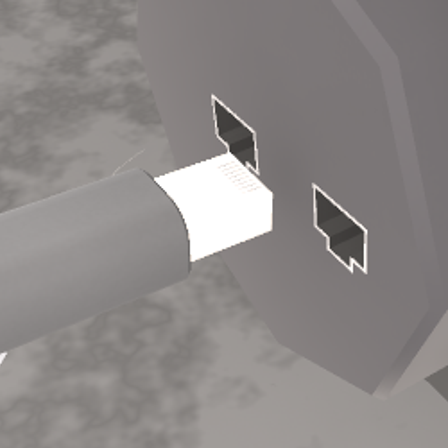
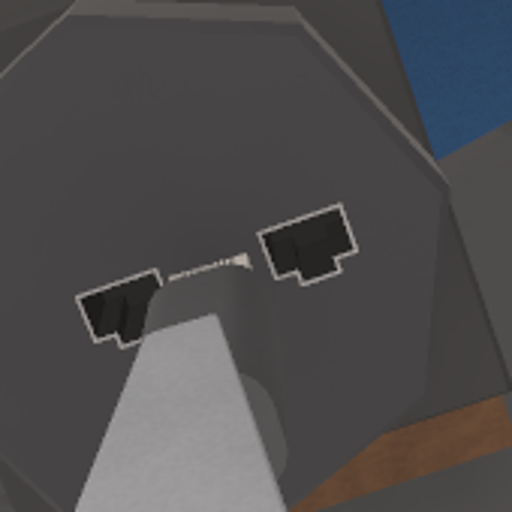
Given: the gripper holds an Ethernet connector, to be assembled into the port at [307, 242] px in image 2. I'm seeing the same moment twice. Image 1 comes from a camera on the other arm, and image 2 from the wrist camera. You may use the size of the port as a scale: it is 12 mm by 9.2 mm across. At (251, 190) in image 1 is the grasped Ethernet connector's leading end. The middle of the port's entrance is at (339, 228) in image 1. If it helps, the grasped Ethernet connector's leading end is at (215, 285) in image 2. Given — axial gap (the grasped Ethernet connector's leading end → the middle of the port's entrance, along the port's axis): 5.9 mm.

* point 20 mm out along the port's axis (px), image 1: (221, 284)
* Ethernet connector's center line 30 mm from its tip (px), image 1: (67, 258)
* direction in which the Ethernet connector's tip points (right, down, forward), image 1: [0.81, -0.41, 0.41]
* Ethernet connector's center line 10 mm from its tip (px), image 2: (213, 307)
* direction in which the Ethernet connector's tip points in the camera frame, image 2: [0.02, -0.16, 0.99]
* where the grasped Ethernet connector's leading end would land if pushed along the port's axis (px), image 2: (215, 270)
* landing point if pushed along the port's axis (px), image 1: (284, 176)
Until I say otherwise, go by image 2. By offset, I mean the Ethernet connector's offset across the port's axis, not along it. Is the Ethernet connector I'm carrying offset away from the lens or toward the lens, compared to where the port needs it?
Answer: It's offset away from the lens.
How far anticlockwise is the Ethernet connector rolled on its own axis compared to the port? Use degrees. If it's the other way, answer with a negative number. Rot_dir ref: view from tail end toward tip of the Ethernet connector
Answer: -2.6
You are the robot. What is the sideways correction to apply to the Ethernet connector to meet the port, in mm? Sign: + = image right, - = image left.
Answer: +14.0 mm
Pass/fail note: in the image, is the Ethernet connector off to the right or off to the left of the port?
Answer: Off to the left
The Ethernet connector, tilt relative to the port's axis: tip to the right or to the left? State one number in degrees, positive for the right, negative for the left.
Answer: 0.6
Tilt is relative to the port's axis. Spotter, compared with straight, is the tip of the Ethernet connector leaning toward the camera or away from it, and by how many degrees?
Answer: Away from the camera, 4.5°
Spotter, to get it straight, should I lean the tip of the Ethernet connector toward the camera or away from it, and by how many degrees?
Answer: Toward the camera, 4.5°
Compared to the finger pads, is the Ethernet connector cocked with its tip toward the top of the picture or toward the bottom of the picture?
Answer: down
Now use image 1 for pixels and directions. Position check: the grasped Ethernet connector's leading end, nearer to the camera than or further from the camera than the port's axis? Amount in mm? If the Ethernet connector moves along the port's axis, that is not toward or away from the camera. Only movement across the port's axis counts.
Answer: further, 10.1 mm
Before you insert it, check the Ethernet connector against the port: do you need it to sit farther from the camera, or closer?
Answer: Closer
